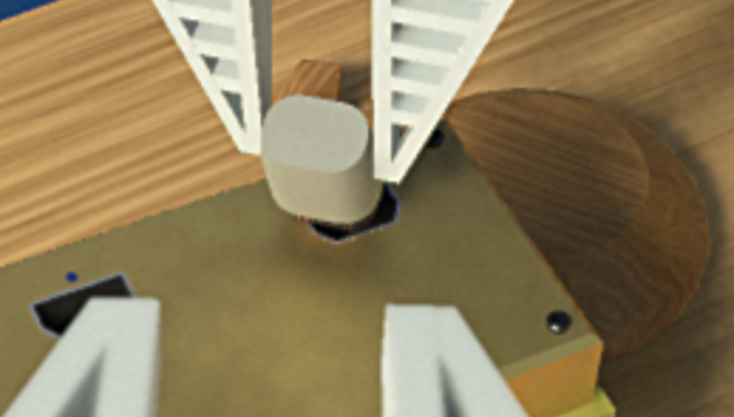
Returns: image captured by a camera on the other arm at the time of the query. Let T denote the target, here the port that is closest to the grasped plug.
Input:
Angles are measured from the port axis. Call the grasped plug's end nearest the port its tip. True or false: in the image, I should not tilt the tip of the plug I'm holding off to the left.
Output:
False
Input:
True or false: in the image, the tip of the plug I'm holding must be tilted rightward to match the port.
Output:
False
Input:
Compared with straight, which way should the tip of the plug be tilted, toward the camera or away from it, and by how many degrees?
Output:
Toward the camera, 18°
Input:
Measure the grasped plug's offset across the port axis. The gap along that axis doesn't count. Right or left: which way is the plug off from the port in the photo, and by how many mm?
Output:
Left, 4.0 mm
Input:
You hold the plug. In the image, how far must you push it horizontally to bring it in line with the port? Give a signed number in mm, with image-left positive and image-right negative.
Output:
-4.0 mm
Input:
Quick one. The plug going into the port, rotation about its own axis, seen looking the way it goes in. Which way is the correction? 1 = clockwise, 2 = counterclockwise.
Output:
2
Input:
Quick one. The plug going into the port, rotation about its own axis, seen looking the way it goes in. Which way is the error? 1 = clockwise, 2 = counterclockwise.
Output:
1
